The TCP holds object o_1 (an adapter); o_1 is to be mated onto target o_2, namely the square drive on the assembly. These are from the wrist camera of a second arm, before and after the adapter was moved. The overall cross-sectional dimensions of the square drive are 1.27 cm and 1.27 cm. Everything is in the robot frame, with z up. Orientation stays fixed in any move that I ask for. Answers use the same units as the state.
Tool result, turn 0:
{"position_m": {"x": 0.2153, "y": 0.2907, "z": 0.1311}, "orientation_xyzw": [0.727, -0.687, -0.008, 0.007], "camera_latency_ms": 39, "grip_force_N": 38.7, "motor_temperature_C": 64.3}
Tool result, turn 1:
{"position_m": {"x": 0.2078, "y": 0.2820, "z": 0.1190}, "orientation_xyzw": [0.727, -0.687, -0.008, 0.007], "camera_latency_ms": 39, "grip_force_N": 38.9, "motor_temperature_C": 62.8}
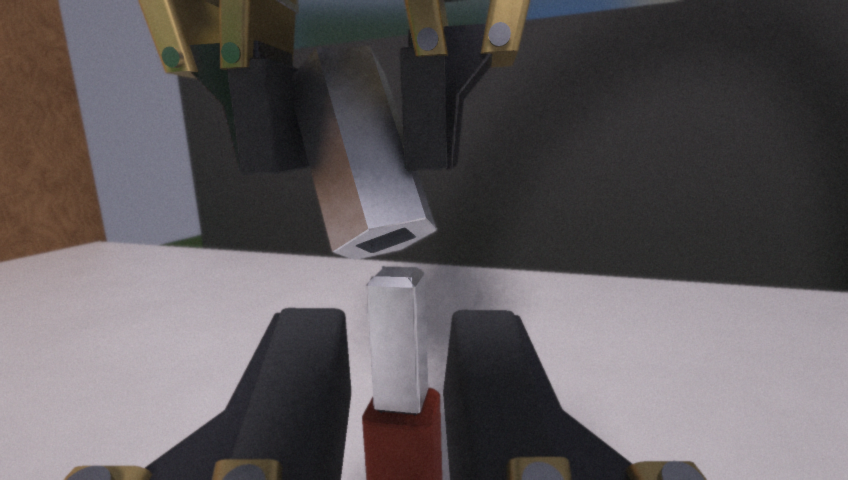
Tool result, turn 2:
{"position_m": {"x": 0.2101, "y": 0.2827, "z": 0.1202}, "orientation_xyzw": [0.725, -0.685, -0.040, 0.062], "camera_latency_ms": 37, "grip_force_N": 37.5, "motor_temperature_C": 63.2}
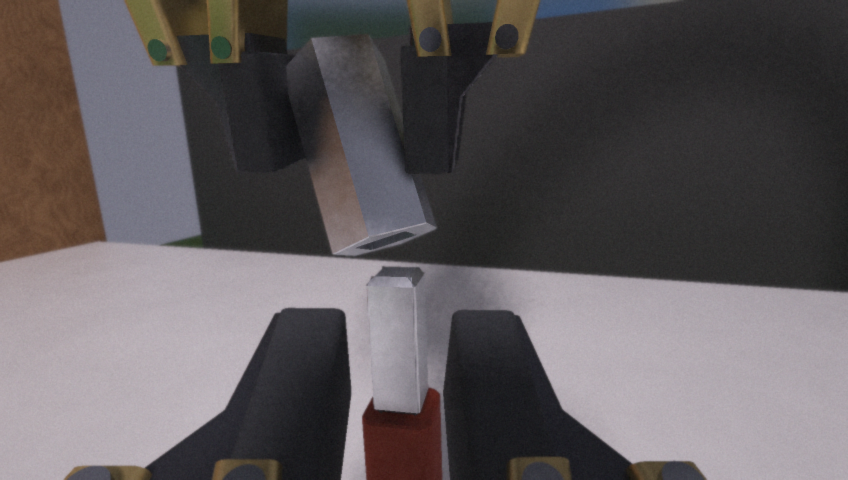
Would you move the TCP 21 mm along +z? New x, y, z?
{"x": 0.2101, "y": 0.2827, "z": 0.1412}
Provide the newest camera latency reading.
37 ms
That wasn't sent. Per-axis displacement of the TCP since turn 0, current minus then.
{"x": -0.0052, "y": -0.0080, "z": -0.0109}
